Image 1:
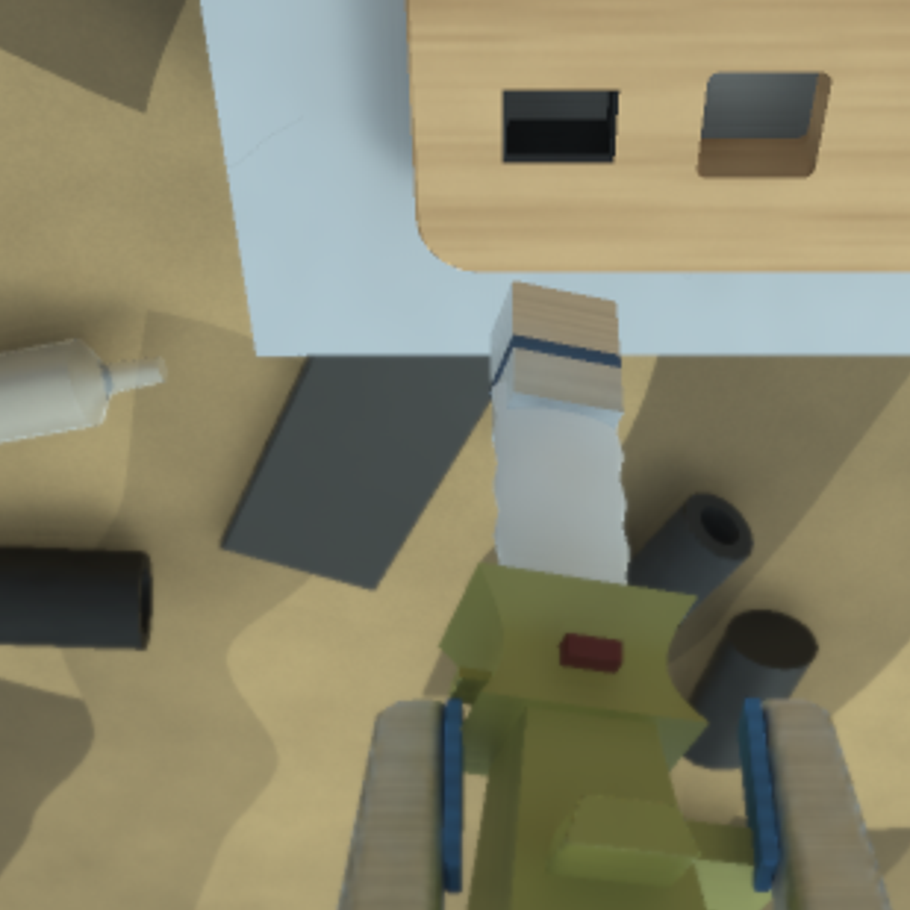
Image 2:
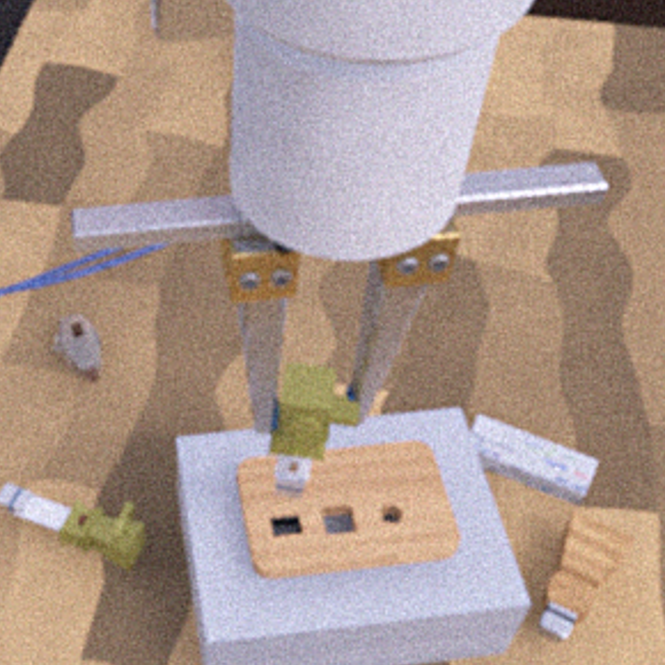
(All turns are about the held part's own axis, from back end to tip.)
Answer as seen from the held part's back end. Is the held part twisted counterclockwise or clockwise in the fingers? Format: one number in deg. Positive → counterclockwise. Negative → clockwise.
-16
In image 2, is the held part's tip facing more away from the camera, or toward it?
away
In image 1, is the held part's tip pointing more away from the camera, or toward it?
away
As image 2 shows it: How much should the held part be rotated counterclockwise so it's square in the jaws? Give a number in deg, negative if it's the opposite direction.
+16
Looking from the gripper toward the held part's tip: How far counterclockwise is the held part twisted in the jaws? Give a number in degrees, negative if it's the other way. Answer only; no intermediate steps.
-16
